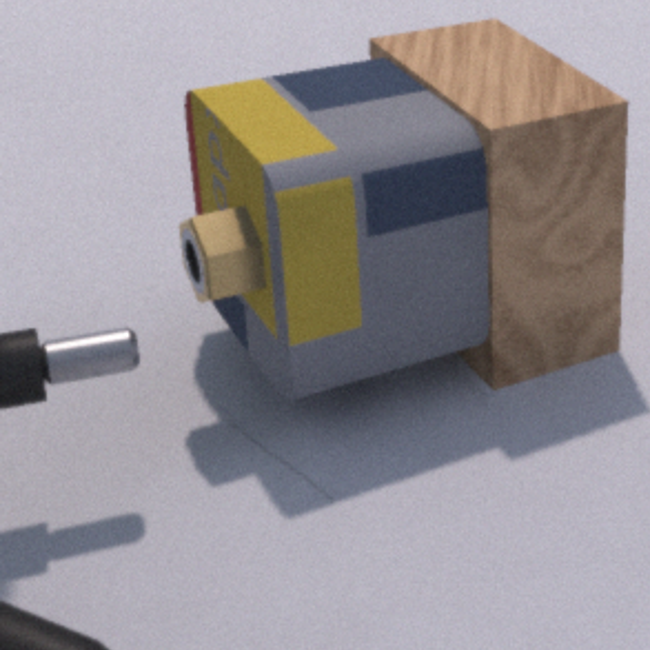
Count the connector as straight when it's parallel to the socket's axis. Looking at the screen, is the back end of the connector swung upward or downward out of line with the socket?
upward
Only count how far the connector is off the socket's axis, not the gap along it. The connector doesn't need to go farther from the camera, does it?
Yes, it does.
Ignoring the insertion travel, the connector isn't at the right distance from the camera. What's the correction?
Move it farther from the camera.
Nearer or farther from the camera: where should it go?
farther
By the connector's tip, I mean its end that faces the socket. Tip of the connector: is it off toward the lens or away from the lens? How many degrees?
Toward the lens, 9°
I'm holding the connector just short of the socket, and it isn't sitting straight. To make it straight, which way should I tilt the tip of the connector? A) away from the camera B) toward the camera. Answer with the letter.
A
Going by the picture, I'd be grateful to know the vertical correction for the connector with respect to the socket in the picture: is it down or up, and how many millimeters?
Up, 9.1 mm
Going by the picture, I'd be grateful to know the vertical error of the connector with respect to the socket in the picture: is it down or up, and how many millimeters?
Down, 9.1 mm
